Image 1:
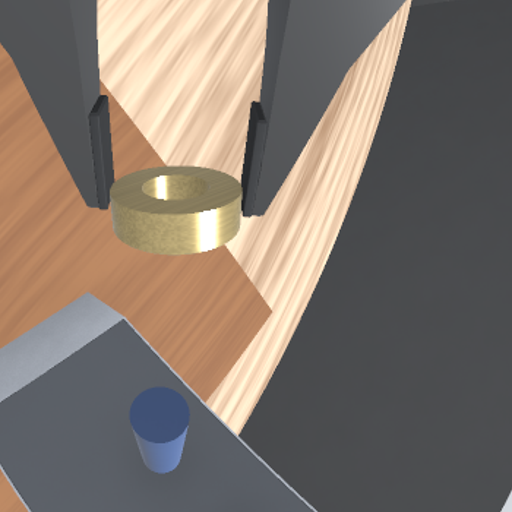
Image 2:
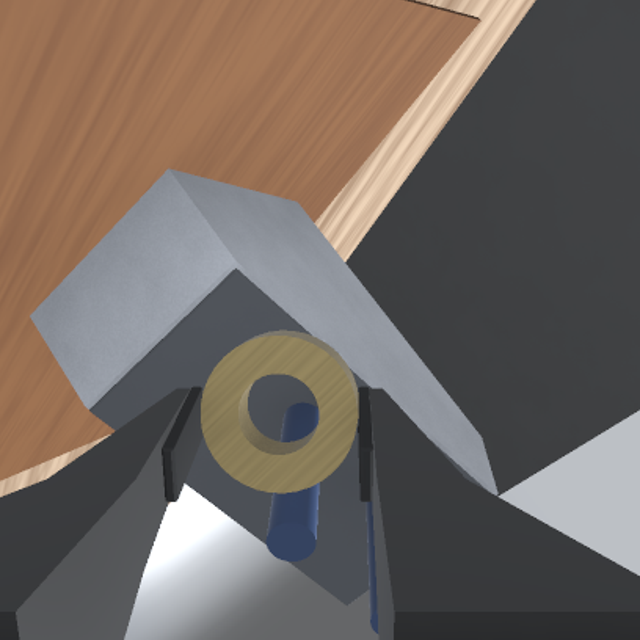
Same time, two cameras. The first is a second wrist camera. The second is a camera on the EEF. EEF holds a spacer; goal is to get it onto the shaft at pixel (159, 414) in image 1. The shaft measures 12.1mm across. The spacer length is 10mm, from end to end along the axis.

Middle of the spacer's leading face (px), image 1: (176, 223)
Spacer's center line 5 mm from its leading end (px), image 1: (176, 204)
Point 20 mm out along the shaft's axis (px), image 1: (157, 381)
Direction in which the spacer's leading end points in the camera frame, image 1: [0.04, 0.88, 0.47]
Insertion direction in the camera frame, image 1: [0.01, 0.65, 0.76]
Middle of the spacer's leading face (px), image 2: (285, 404)
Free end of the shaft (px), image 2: (291, 542)
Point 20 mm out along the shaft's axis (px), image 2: (284, 610)
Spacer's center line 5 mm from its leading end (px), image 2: (281, 409)
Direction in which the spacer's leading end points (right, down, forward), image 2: [0.06, -0.02, 1.00]
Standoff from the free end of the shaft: 7.9 mm
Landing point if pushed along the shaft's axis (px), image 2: (288, 383)
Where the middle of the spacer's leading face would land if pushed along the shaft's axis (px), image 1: (176, 243)
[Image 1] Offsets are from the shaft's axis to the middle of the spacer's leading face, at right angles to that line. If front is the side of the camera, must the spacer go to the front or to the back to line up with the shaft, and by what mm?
To the front, 44.3 mm.
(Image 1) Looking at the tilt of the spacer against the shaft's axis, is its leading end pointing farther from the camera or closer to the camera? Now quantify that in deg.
Closer, 21.4 deg
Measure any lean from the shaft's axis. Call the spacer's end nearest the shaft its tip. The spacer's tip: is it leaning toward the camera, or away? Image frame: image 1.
toward
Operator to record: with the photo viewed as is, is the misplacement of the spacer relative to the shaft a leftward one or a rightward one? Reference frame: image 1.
Rightward
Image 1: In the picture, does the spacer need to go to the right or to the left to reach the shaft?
It needs to go to the left.
